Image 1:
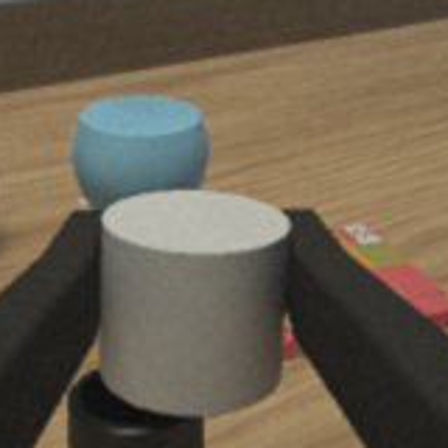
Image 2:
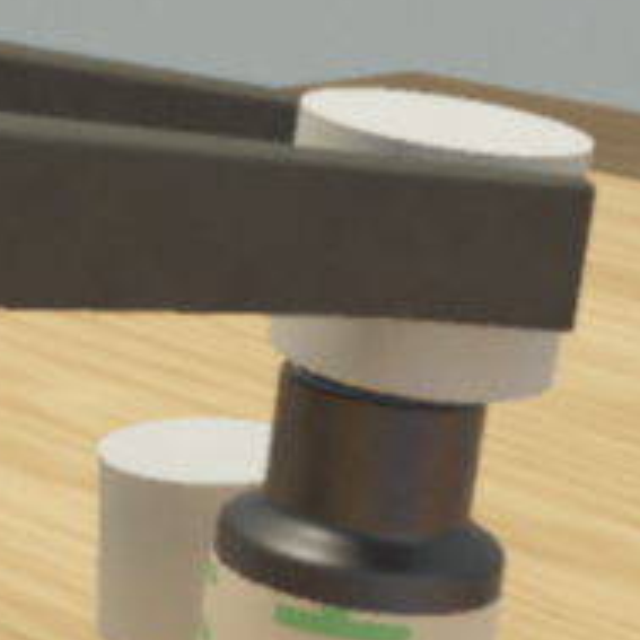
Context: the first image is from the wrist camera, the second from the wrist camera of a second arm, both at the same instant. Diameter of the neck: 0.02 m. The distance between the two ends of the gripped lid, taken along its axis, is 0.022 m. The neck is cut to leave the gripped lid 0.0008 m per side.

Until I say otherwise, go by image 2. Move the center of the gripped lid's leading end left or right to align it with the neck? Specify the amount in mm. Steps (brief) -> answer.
Leading end at (409, 359), neck at (384, 377)
Gap along the axis ≈ 3.8 mm
Pushed straight on, it lands at (403, 399)
Its miss has a component of 21.5 px right
Scale that way ≈ 10.8 px/mm
Offset = 21.5 / 10.8 = 2.0 mm
Answer: Left, 2.0 mm
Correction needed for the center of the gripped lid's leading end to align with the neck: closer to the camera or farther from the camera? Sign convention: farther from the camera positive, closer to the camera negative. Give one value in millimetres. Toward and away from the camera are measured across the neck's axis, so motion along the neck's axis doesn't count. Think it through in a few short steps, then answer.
Image 2: leading end at (409, 359), neck at (384, 377)
Image 1: leading end at (190, 367), neck at (136, 392)
Let g be the gap along the axis, d the offset away from image 2's camera, and s the offset to the right in image 2
s ≈ 2.0 mm
In image 2 it looks 2.0 mm out along the axis: 0.98 g + 0.22 d = 2.0
In image 1 it looks 7.9 mm across the axis (right is positive): -0.96 d + 0.29 s = 7.9
Solving: g = 3.8 mm, d = -7.6 mm
Answer: 7.6
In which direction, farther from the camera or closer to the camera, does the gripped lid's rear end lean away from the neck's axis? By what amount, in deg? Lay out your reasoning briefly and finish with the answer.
If it were straight, the gripped lid would be seen about 78° from end-on
It's seen about 76° from end-on
Its rear end leans 78 - 76 = 2° closer to the camera, so its leading end points farther from the camera
Answer: Closer, 2 deg
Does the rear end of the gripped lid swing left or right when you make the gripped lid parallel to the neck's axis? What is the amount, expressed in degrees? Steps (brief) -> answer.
Leading end at (409, 359)
20 mm back along its center line: (443, 146)
If it were straight, that would be at (441, 144)
The difference has a component of 2.2 px right
At about 11.13 px/mm, that's 2.2 / 11.13 = 0.2 mm
Its rear end leans asin(0.2 / 20) = 1° that way, so its leading end points left
Answer: Left, 1 deg
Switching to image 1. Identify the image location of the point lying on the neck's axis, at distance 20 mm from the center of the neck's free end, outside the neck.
(134, 260)
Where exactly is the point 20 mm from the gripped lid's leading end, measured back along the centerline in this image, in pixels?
(195, 234)
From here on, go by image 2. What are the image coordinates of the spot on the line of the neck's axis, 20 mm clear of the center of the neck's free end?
(415, 169)
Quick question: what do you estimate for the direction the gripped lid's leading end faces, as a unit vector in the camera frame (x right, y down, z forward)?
[-0.14, 0.97, 0.18]
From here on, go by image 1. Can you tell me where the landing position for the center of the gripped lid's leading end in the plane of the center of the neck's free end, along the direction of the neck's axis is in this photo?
(190, 391)
